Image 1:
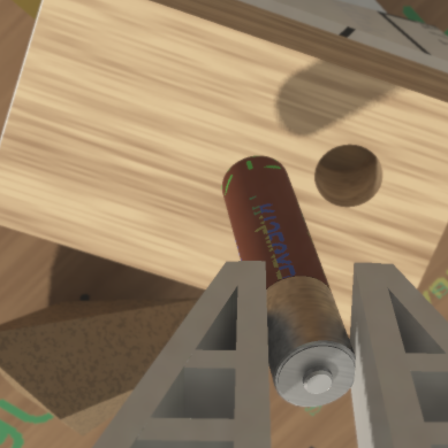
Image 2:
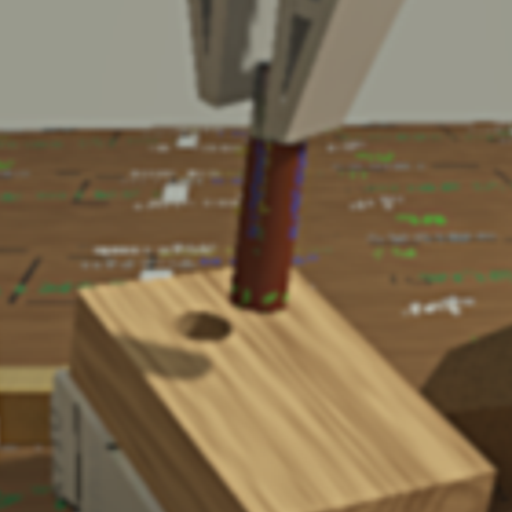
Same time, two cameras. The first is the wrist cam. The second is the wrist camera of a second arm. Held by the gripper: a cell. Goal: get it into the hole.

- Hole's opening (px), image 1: (348, 176)
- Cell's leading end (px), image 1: (254, 183)
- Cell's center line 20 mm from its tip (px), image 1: (279, 259)
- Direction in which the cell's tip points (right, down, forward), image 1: [-0.16, -0.49, 0.86]
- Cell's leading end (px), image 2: (257, 305)
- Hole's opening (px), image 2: (202, 326)
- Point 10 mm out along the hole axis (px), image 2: (209, 280)
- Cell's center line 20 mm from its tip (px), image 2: (270, 196)
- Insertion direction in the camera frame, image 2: [-0.17, 0.91, 0.37]
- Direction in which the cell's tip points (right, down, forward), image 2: [-0.13, 0.98, 0.15]
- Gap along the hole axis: 13.7 mm
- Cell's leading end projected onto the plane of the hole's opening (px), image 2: (246, 371)
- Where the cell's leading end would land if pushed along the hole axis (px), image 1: (254, 150)

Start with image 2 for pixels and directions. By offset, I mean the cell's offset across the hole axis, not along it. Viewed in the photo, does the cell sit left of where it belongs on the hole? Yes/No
No

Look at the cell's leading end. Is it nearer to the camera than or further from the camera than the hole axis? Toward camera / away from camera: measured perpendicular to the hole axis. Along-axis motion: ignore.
Nearer

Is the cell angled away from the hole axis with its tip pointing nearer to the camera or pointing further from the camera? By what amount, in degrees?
Nearer, 13°

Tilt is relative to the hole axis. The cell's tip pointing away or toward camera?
toward

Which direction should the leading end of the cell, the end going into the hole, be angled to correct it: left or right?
left

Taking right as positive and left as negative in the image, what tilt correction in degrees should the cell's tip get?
-2°

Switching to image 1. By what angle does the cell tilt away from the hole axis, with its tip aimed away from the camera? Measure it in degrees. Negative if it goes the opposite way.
-10

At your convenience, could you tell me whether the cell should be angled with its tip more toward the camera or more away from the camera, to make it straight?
Away
